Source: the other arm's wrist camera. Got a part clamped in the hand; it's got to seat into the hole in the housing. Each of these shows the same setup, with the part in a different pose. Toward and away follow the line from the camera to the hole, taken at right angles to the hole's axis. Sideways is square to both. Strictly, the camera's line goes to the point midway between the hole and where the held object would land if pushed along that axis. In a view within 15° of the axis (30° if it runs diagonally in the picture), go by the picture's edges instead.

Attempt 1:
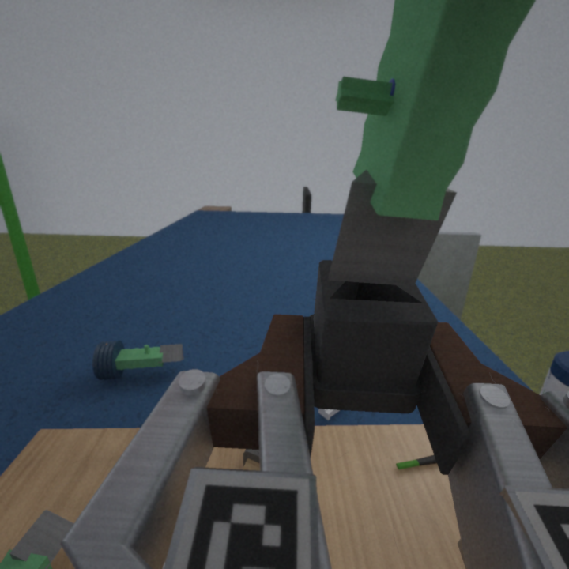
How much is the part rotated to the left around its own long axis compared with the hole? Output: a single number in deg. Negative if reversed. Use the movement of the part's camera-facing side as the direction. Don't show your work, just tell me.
-4.7

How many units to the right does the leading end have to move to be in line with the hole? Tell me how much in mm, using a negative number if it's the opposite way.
2
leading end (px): (365, 269)

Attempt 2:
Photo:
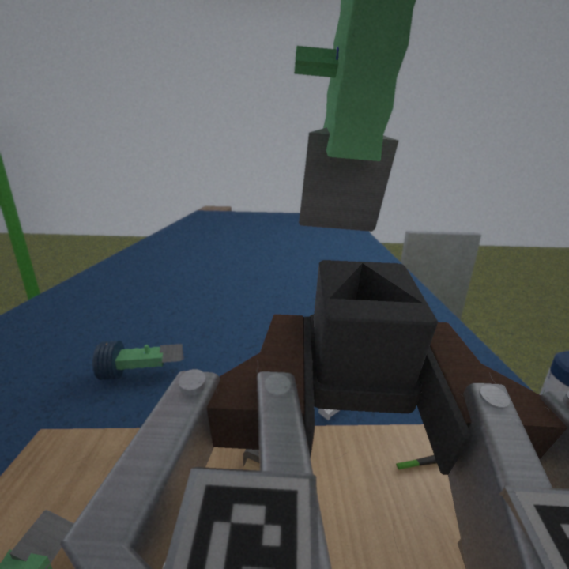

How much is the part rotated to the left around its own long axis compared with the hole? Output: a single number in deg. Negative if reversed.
-1.1

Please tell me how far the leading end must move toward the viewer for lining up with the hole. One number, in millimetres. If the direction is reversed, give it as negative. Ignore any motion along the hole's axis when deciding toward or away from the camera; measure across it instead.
13

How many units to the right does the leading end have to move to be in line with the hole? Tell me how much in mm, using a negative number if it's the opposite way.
10
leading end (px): (334, 219)

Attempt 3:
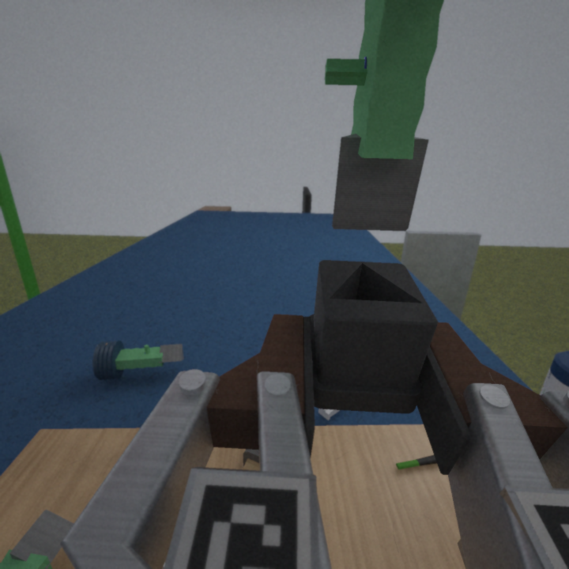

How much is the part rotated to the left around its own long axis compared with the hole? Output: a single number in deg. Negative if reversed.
0.0

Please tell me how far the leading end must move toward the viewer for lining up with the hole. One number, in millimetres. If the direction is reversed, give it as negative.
16

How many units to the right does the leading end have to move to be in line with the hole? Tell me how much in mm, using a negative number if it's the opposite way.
4
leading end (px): (365, 222)

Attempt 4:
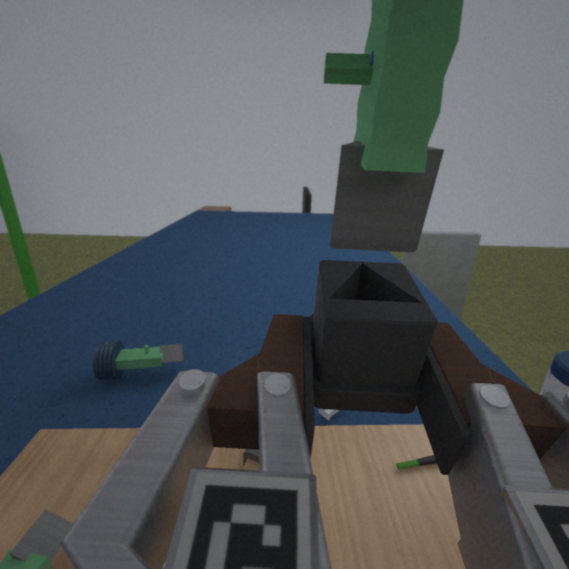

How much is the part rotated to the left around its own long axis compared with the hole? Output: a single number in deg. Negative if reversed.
1.0

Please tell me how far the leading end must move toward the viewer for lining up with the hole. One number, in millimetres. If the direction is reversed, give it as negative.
5

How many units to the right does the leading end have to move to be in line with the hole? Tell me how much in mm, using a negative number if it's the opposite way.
2
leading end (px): (368, 240)

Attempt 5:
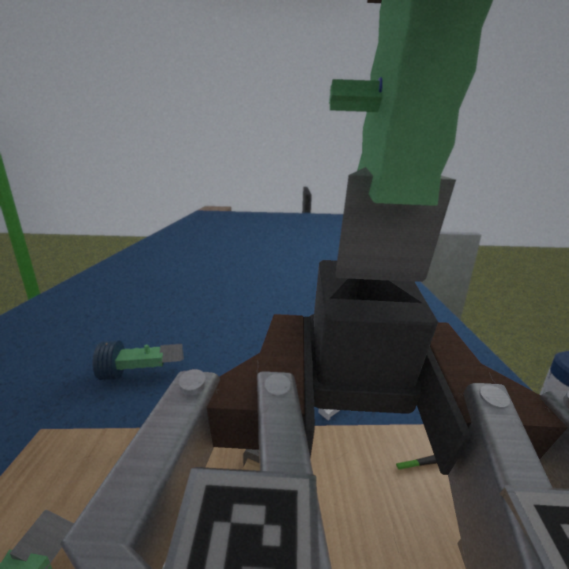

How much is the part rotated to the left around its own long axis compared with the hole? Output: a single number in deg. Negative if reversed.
0.0

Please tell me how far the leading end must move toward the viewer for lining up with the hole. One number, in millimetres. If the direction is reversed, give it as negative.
0

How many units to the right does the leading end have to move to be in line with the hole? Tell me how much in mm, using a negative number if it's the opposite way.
0
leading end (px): (374, 268)

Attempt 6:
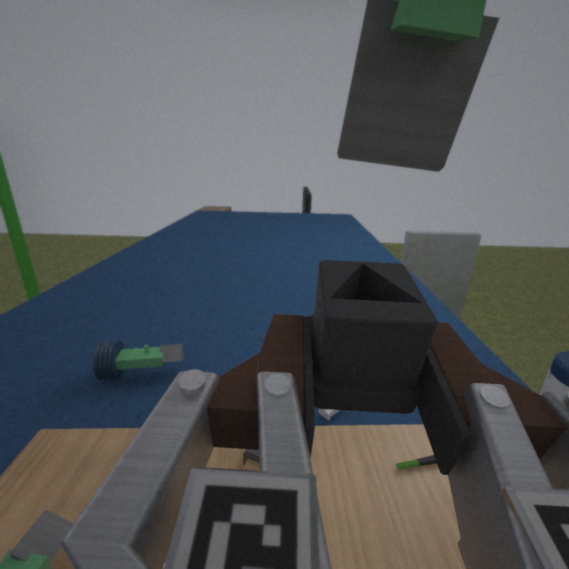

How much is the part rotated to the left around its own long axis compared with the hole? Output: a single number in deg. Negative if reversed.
-2.0

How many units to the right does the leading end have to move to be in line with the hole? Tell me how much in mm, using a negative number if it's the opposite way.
2
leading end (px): (381, 159)

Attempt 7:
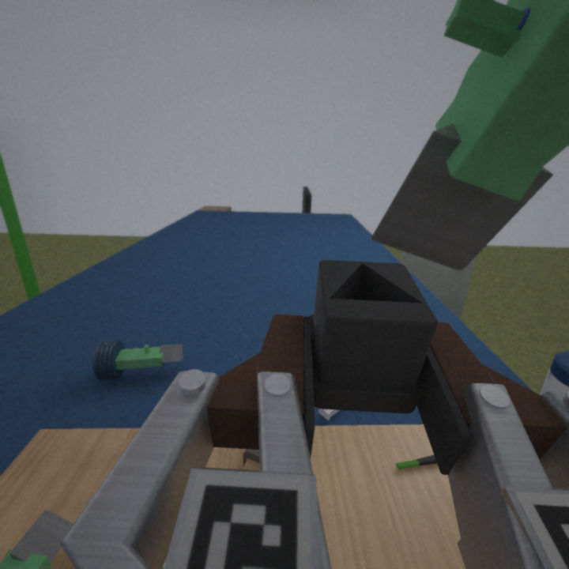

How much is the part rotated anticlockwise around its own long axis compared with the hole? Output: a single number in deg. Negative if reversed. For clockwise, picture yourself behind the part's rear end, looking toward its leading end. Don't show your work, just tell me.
-8.1

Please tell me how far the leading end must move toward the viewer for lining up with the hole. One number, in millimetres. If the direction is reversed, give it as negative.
0

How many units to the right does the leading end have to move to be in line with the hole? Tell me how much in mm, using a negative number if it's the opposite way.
-6
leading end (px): (413, 239)

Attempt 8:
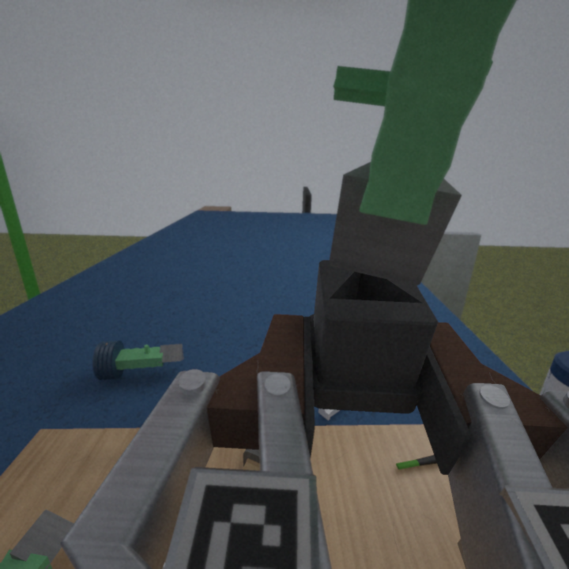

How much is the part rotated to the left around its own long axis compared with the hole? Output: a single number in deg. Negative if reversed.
15.6

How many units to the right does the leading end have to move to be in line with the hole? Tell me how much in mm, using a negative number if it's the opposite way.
0
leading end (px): (375, 260)
